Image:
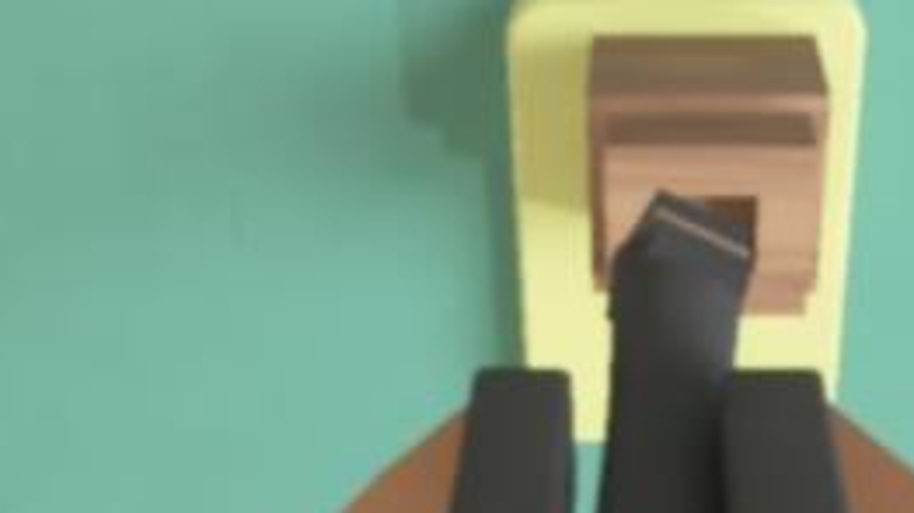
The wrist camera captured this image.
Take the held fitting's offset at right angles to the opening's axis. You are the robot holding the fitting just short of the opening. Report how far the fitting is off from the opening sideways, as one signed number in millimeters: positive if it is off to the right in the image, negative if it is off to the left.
-2.7 mm
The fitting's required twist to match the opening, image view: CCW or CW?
CCW
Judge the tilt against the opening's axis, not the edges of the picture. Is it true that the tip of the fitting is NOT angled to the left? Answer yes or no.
yes
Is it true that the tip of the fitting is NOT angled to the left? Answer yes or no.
yes
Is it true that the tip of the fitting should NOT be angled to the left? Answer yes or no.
no
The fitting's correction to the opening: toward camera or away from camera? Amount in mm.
Away from camera, 7.7 mm.
